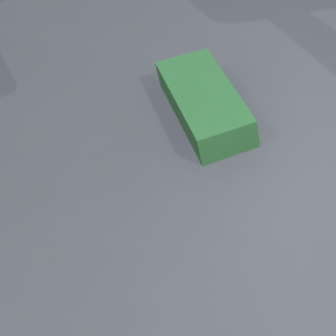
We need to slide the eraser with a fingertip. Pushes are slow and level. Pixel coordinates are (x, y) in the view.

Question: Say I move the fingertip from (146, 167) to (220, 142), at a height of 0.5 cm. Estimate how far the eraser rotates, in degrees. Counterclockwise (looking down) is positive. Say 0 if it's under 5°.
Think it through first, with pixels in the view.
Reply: In the view, it goes mostly right.
The center of mass is at (204, 102).
The push's line passes below the center of mass.
Pushing right, below the center of mass, turns it counterclockwise.
Answer: 28
